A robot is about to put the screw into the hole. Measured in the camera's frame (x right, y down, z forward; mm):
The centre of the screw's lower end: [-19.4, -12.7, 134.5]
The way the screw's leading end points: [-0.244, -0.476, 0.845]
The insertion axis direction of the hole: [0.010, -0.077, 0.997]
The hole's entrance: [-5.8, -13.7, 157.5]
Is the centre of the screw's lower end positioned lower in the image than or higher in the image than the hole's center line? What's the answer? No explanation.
Higher
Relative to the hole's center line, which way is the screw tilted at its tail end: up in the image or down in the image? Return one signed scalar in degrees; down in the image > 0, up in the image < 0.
24.2
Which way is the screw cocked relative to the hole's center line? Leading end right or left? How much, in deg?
Left, 14.7°
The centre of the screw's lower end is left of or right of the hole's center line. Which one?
Left
